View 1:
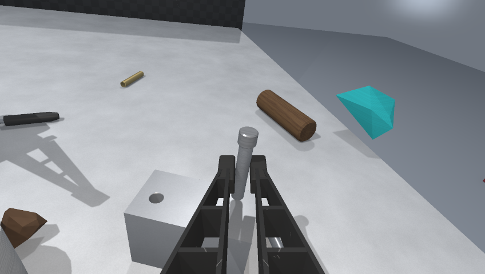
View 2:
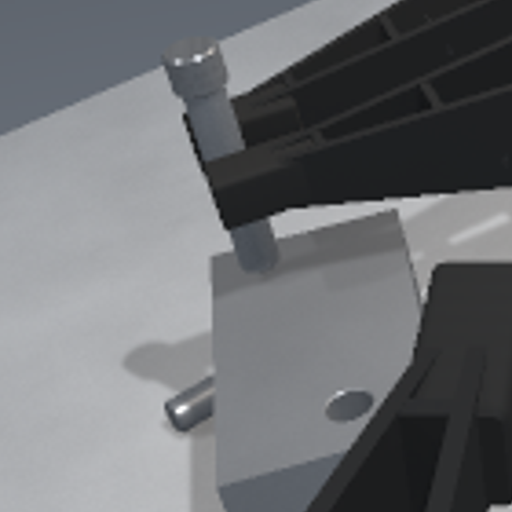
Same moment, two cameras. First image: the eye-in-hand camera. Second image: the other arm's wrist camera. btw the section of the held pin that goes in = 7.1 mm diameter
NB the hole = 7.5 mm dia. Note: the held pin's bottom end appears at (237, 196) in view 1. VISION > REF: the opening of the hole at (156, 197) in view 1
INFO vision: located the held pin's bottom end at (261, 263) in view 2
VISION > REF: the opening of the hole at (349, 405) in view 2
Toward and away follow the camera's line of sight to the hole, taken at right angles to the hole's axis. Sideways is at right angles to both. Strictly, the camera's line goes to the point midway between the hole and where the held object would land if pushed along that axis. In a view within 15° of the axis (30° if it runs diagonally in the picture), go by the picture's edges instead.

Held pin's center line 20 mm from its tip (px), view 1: (242, 168)
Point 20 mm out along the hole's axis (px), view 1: (154, 169)
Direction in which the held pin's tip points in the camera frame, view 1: [-0.14, 0.83, 0.54]
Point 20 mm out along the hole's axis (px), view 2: (316, 303)
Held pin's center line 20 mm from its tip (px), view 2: (229, 167)
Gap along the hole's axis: 3.3 mm
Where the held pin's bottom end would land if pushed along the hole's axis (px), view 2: (266, 278)
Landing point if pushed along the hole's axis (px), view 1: (236, 200)
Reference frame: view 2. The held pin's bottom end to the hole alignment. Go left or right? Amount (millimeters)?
6.2 mm right
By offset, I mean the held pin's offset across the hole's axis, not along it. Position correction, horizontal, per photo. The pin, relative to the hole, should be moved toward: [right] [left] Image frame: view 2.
Right
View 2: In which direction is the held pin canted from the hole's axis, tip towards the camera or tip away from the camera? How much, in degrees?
0.0 degrees
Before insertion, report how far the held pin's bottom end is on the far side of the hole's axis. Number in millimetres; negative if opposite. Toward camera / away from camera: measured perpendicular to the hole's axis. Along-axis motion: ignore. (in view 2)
+43.2
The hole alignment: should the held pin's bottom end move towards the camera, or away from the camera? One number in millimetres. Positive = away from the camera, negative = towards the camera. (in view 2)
-43.2
